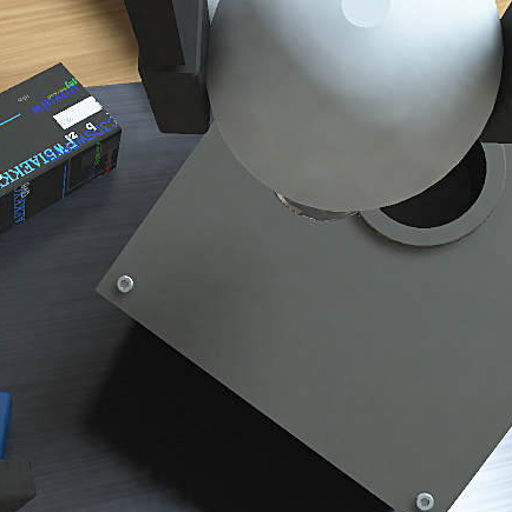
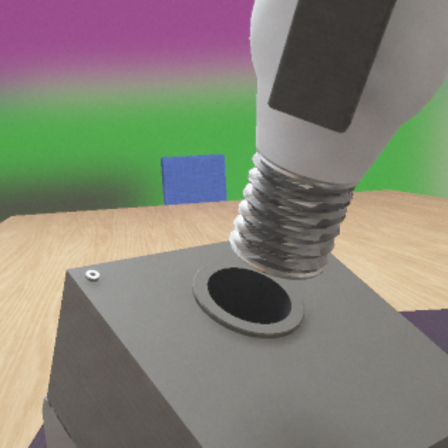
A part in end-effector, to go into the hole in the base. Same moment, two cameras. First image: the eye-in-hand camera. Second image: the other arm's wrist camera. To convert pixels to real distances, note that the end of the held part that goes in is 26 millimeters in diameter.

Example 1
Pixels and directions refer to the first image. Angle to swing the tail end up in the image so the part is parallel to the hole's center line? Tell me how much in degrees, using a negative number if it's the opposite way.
-3
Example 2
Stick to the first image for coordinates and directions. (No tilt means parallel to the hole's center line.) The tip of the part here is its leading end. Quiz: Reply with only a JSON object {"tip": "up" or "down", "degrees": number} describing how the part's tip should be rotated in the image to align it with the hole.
{"tip": "up", "degrees": 3}
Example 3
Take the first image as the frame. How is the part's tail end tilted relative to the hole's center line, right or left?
Right
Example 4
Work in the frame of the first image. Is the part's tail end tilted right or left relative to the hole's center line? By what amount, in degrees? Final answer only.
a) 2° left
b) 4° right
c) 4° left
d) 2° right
b
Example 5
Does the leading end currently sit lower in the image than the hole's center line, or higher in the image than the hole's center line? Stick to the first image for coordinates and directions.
Lower
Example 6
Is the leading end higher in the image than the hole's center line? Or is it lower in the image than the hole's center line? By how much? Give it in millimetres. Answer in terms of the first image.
Lower, 4 mm
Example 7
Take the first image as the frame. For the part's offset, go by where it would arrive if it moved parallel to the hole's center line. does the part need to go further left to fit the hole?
no
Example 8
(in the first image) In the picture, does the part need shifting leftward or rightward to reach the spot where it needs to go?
It needs shifting rightward.
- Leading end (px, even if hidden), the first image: (326, 161)
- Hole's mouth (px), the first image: (425, 169)
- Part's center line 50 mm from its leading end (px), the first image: (348, 73)
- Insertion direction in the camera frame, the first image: [0.15, 0.02, 0.99]
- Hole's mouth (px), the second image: (249, 294)
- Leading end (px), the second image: (276, 254)
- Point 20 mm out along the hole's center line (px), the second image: (270, 241)
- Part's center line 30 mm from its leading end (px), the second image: (315, 142)
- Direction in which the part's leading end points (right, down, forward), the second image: [-0.25, 0.80, 0.55]
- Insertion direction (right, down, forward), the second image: [-0.27, 0.74, 0.61]
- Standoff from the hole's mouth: 30 mm
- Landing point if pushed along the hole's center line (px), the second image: (242, 339)
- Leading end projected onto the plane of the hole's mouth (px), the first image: (327, 188)
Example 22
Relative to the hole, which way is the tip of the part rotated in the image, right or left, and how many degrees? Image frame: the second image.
Right, 2 degrees
